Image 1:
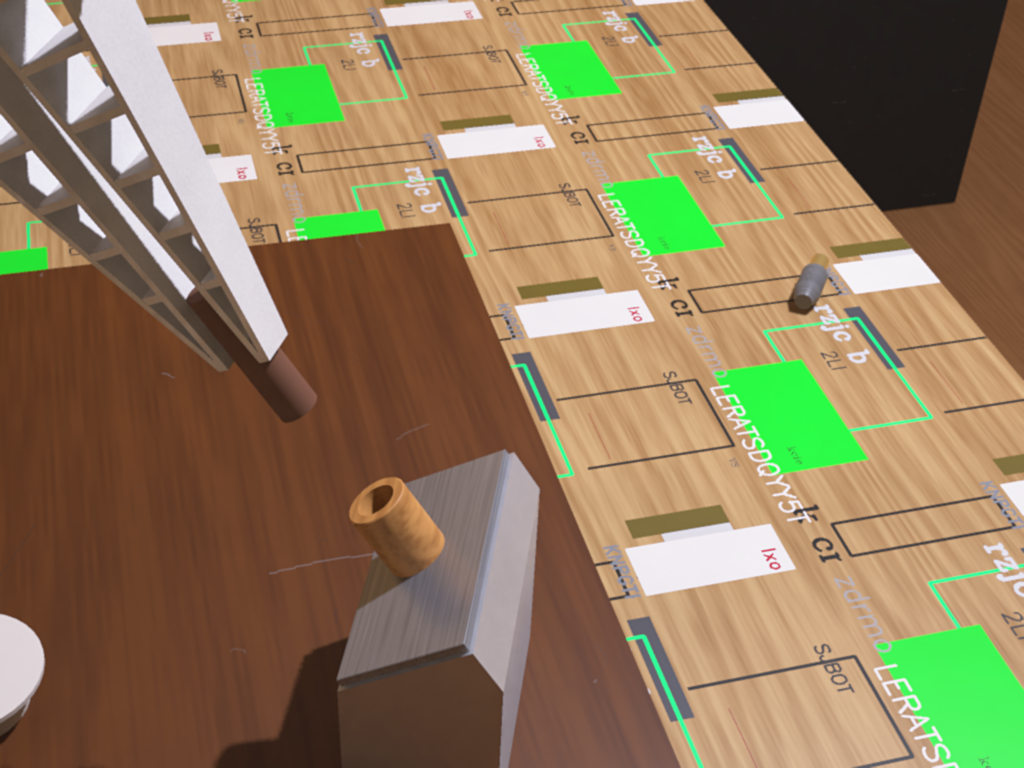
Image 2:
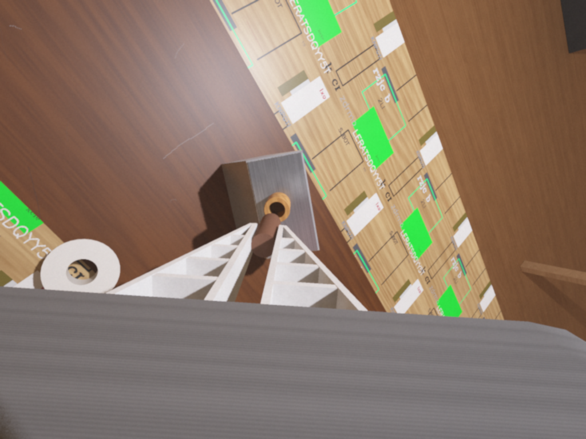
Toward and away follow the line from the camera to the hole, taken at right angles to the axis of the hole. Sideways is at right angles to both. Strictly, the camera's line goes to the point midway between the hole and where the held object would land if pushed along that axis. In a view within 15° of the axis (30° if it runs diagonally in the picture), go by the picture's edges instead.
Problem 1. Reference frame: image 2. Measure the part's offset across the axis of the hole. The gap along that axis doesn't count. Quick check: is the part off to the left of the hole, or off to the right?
It's off to the left.
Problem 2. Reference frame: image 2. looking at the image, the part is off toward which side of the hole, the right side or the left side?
the left side
